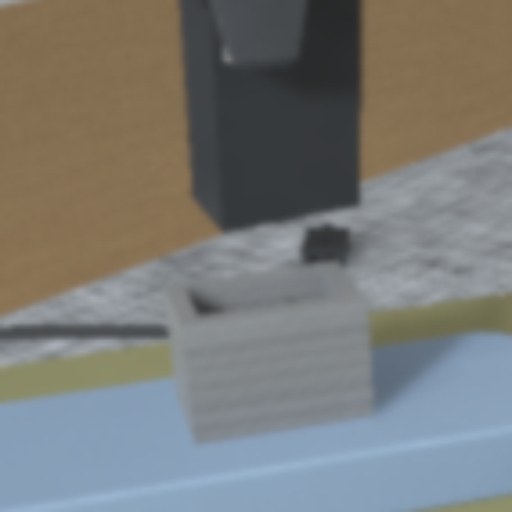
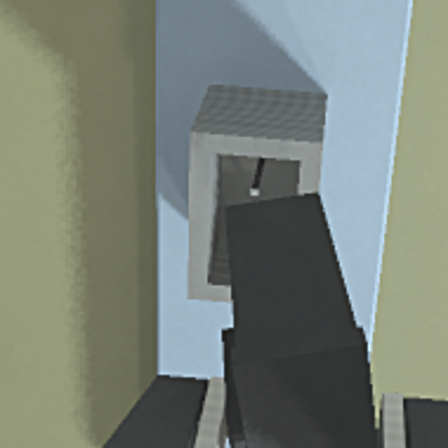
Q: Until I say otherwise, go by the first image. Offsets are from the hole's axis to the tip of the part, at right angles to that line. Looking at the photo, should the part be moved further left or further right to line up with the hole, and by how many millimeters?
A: Further left, 2.2 mm
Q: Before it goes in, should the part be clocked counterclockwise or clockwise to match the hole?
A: clockwise
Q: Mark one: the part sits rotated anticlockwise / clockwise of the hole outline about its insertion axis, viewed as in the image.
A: anticlockwise
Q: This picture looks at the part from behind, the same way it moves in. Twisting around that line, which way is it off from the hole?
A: Counterclockwise.
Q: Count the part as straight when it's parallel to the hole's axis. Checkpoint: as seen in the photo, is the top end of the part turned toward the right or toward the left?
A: right
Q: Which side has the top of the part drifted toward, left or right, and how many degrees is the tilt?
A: Right, 3°
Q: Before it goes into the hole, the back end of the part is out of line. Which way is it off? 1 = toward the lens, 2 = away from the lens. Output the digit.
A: 1
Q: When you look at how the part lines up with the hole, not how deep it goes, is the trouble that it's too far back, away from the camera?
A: No
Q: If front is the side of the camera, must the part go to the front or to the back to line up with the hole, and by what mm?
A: To the back, 3.5 mm.
